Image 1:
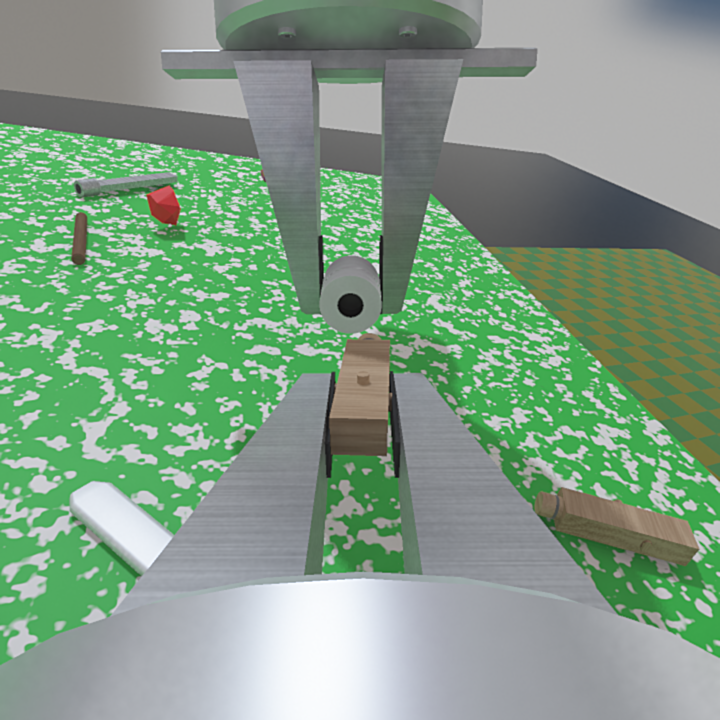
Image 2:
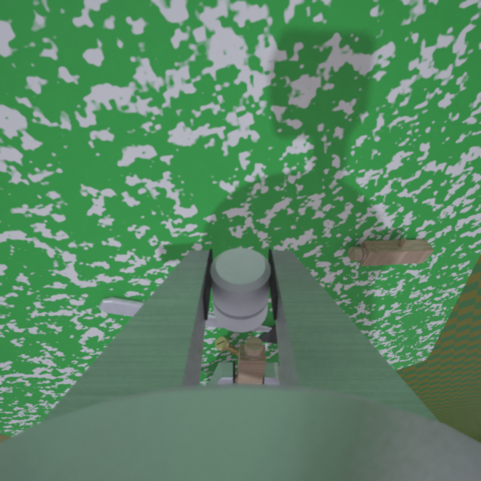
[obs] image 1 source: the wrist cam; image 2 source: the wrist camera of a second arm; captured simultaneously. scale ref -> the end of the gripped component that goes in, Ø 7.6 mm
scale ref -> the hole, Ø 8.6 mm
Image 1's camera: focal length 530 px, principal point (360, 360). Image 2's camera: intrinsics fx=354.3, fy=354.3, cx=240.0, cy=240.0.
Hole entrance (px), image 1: (350, 305)
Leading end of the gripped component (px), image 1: (369, 344)
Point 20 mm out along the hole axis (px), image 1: (349, 331)
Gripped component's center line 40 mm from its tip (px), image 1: (361, 416)
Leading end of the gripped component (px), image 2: (254, 343)
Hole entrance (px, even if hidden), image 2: (240, 309)
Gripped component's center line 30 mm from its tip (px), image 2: (248, 380)
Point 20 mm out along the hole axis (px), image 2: (240, 338)
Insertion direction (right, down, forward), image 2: [0.00, -0.73, -0.68]
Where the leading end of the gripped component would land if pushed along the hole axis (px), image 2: (255, 306)
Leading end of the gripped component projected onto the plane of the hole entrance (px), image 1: (368, 309)
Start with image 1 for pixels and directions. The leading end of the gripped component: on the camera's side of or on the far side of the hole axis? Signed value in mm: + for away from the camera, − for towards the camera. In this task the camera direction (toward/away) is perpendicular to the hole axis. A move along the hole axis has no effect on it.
+1.3
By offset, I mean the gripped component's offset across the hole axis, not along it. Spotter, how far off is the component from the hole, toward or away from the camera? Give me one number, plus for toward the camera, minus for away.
-1.3 mm
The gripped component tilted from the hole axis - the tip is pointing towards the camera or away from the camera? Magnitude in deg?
Away, 4 degrees
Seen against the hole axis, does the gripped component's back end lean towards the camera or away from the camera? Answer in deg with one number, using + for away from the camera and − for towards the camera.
-4
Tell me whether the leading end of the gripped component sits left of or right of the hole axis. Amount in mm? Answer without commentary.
Right, 5.8 mm
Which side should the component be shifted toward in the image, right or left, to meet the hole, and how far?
Left, 5.8 mm
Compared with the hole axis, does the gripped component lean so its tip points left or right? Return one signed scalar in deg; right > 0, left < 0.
+3
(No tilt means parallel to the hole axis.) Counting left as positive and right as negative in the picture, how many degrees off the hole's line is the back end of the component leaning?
3°
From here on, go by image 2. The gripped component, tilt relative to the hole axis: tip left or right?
Right
